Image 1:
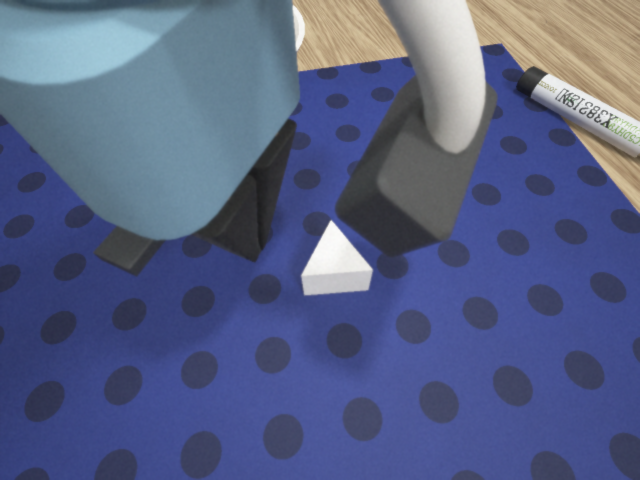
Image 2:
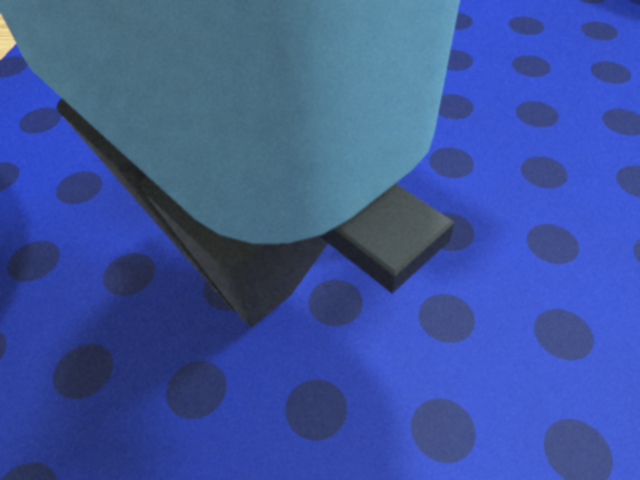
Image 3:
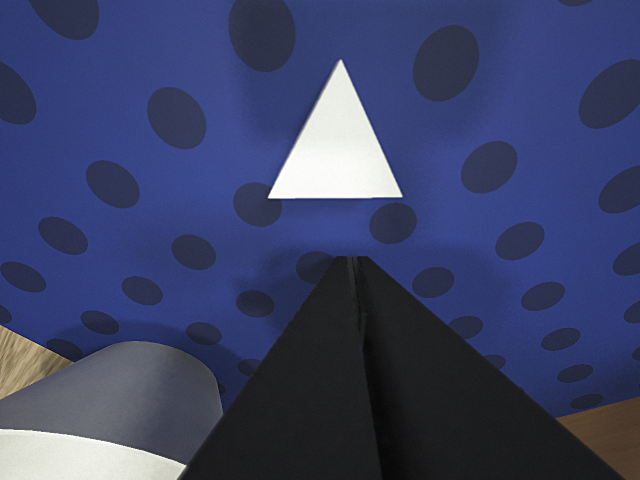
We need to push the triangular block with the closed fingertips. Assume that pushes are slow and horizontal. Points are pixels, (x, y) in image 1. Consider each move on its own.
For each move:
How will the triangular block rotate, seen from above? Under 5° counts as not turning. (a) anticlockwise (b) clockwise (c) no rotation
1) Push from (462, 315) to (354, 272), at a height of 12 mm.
c
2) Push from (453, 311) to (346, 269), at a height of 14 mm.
c
